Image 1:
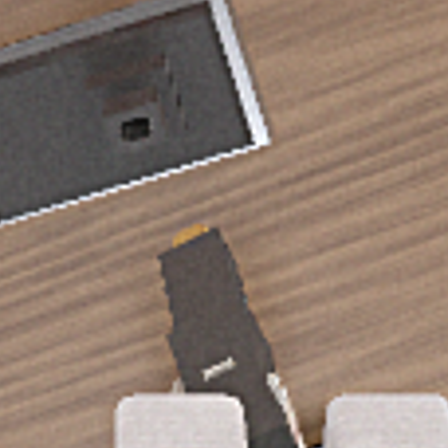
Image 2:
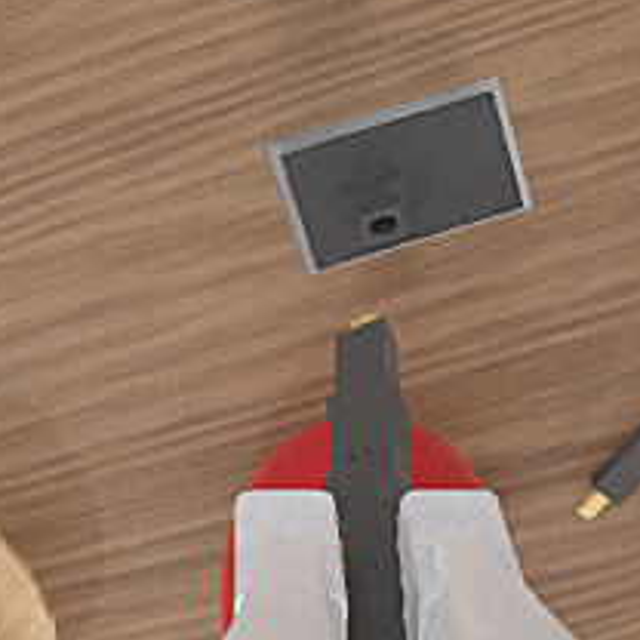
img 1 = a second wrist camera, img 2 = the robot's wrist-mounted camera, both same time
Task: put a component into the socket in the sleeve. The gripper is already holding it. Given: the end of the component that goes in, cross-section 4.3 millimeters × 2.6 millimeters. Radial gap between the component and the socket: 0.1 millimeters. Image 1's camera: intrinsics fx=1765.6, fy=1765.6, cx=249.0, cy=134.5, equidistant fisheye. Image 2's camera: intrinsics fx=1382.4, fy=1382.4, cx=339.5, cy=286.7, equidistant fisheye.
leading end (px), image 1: (191, 237)
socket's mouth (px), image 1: (135, 129)
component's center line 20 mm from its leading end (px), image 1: (212, 316)
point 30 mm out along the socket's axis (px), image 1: (136, 220)
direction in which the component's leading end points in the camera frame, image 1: [-0.13, -0.33, 0.93]
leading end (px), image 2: (366, 324)
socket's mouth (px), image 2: (383, 226)
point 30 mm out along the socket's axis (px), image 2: (402, 290)
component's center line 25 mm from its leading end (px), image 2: (368, 404)
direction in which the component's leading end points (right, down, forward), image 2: [0.01, -0.36, 0.93]
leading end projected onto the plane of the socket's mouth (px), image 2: (347, 235)
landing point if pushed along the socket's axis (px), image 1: (181, 117)
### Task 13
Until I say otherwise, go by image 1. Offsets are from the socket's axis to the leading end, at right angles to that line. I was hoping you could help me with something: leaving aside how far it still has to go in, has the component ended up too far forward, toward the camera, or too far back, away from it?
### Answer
forward
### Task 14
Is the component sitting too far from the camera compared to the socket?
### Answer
No
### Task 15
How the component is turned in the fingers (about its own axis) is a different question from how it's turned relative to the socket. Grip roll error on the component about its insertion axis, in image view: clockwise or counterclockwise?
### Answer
counterclockwise
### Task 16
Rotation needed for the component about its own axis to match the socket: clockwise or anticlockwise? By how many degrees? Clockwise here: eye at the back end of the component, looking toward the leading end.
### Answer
Unclear from this view: somewhere between 33 degrees clockwise and 3 degrees clockwise. A closer look or another angle would help.
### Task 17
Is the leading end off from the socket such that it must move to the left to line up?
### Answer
yes
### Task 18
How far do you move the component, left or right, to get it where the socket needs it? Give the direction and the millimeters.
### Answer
6.0 mm left
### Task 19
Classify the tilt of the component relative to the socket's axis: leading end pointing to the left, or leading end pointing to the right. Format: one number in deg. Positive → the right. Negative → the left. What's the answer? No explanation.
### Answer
-4
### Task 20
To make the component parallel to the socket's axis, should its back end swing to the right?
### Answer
no
